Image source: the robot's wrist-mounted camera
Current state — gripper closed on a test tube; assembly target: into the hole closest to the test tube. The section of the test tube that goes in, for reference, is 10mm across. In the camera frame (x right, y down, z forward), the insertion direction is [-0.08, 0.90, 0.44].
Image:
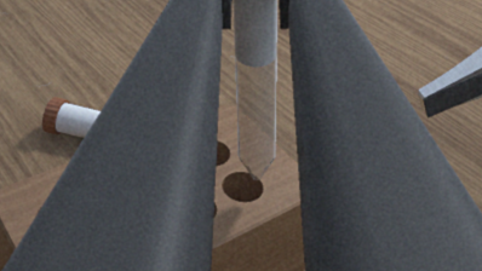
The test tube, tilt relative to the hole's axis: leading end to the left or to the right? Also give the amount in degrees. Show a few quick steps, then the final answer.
Leading end at x=257, y=176
50 mm back along its center line: x=255, y=30
If it were straight, that would be at x=278, y=19
The difference has a component of 20.9 px to the left
At about 4.21 px/mm, that's 20.9 / 4.21 = 5.0 mm
Its upper end leans asin(5.0 / 50) = 6° that way, so its leading end points to the right
Final answer: 6° right
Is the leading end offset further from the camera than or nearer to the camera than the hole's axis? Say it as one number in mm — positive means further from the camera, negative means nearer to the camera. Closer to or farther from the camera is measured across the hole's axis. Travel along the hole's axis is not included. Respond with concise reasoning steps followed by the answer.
Leading end at x=257, y=176, hole at x=242, y=186
Gap along the axis ≈ 6.6 mm
Pushed straight in, it lands at x=254, y=194
Its miss has a component of 6.2 px nearer to the camera
Scale that way ≈ 2.61 px/mm
Offset = 6.2 / 2.61 = 2.4 mm
Final answer: -2.4
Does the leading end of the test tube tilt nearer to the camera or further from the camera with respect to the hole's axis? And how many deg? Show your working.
If it were straight, the test tube would be seen about 47° from end-on
It's seen about 41° from end-on
Its upper end leans 47 - 41 = 6° nearer to the camera, so its leading end points further from the camera
Final answer: 6° further
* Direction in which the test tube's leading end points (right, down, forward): [0.04, 0.85, 0.52]
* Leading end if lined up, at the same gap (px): x=245, y=168
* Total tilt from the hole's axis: 9°
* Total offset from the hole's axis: 4.3 mm
